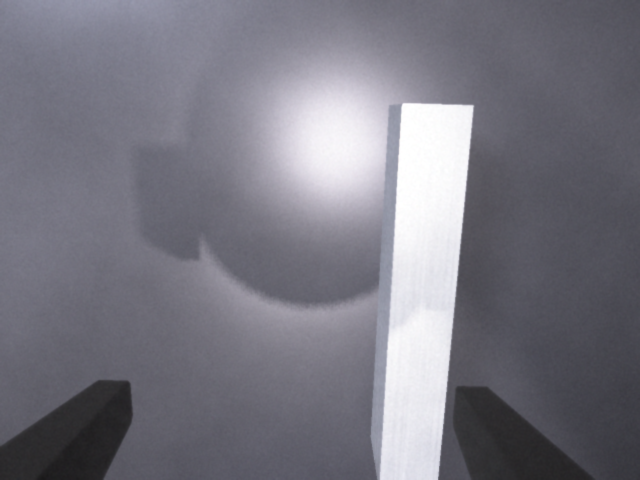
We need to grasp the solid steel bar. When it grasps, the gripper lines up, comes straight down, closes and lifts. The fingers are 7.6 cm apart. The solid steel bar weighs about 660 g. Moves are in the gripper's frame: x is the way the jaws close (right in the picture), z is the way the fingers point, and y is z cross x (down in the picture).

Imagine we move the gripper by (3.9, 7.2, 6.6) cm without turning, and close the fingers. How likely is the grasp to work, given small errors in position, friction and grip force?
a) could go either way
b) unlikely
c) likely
a

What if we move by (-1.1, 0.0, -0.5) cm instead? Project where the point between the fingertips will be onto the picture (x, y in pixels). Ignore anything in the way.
(243, 412)

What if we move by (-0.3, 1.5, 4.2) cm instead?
(289, 371)
